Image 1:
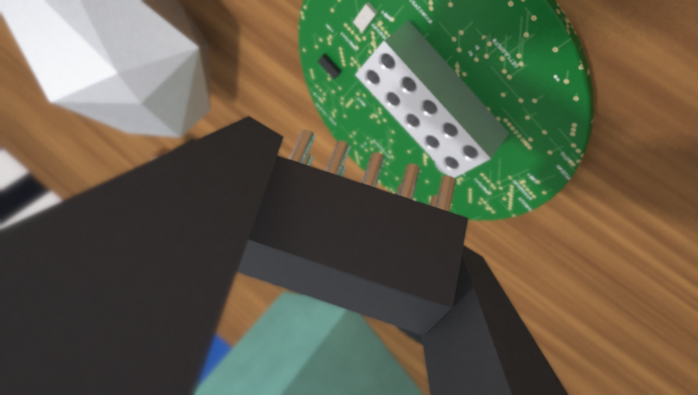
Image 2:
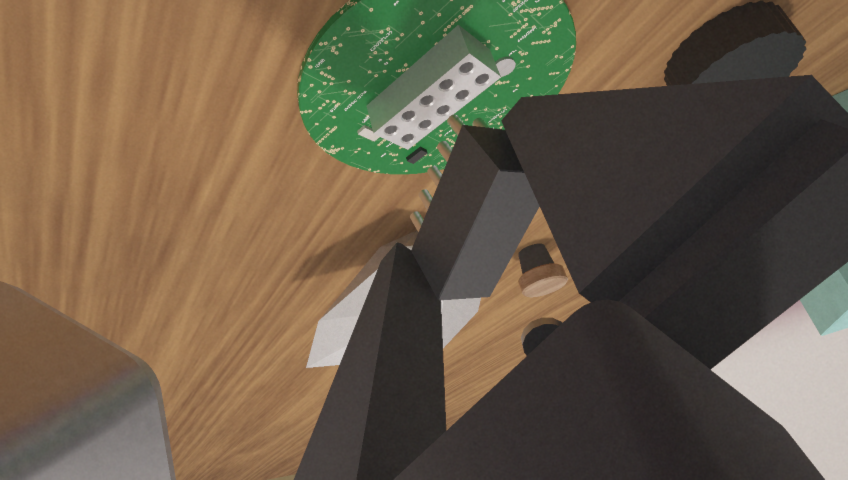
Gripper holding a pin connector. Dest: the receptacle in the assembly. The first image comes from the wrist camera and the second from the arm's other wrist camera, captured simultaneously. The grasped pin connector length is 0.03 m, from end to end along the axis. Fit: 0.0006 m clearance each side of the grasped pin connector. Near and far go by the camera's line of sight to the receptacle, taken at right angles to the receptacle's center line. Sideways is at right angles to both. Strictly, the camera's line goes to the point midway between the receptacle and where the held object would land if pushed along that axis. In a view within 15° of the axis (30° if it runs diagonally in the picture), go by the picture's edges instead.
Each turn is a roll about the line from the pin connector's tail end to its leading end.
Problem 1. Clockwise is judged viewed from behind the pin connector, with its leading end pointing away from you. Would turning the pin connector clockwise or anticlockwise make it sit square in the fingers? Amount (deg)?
22° clockwise
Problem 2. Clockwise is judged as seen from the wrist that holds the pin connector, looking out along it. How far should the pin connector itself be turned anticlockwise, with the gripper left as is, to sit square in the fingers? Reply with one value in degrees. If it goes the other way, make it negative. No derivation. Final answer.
-22
